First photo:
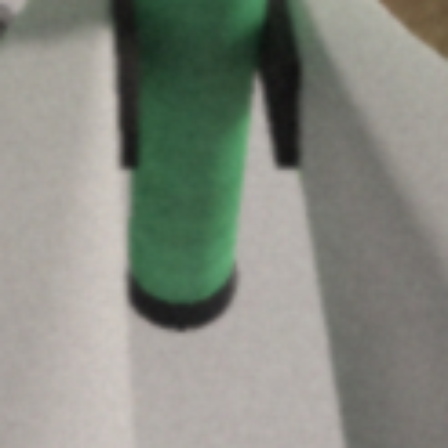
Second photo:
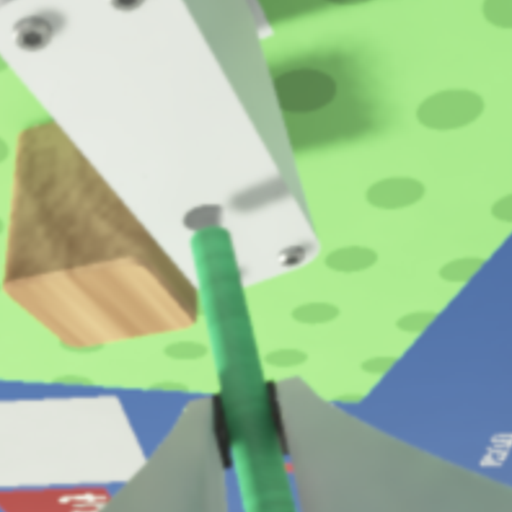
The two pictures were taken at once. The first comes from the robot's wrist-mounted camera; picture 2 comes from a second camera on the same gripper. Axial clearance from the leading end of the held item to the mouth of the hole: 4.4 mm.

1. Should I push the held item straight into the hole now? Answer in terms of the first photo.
Yes. It's lined up and straight, so push it straight in.
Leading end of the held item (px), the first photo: (180, 251)
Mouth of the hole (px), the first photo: (179, 275)
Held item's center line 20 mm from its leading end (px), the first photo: (190, 123)
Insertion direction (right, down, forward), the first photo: [-0.01, 0.57, 0.82]
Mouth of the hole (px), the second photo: (205, 217)
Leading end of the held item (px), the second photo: (210, 238)
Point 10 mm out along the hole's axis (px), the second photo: (216, 267)
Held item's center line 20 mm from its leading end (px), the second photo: (233, 343)
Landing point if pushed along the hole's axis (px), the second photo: (205, 217)
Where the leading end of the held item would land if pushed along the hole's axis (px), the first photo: (179, 275)
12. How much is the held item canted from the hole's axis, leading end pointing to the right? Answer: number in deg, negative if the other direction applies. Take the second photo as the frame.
0
